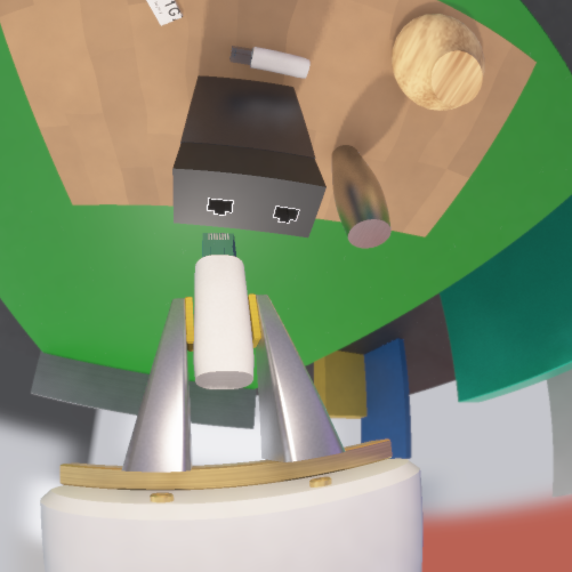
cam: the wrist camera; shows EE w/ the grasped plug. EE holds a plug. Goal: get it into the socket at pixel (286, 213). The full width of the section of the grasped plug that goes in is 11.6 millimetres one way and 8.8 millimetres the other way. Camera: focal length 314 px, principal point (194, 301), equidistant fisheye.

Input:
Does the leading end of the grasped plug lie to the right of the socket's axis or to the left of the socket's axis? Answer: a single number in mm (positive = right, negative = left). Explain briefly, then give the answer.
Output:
Tip at (217, 239), socket at (286, 213)
Gap along the axis ≈ 41.0 mm
Pushed straight in, it lands at (221, 182)
Its miss has a component of 61.9 px left
Scale that way ≈ 2.04 px/mm
Offset = 61.9 / 2.04 = 30.3 mm
Answer: -30.3
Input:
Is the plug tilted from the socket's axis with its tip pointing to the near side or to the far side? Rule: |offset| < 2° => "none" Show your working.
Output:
Tip at (217, 239)
50 mm back along its center line: (223, 360)
If it were straight, that would be at (207, 361)
The difference has a component of 0.3 px to the near side
At about 1.63 px/mm, that's 0.3 / 1.63 = 0.2 mm
Its rear end leans asin(0.2 / 50) = 0° that way
Answer: none
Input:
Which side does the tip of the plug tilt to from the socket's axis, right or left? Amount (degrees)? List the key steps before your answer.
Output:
Tip at (217, 239)
50 mm back along its center line: (223, 360)
If it were straight, that would be at (207, 361)
The difference has a component of 16.1 px right
At about 3.56 px/mm, that's 16.1 / 3.56 = 4.5 mm
Its rear end leans asin(4.5 / 50) = 5° that way, so its tip points left
Answer: 5° left
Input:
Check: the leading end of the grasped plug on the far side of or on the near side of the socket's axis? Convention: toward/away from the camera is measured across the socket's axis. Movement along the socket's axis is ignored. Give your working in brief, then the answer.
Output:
Tip at (217, 239), socket at (286, 213)
Gap along the axis ≈ 41.0 mm
Pushed straight in, it lands at (221, 182)
Its miss has a component of 35.1 px to the near side
Scale that way ≈ 1.67 px/mm
Offset = 35.1 / 1.67 = 21.0 mm
Answer: Near side
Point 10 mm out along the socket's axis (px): (288, 225)
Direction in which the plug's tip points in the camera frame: [0.01, -0.79, 0.61]
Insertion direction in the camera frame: [0.10, -0.80, 0.59]
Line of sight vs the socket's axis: 38°
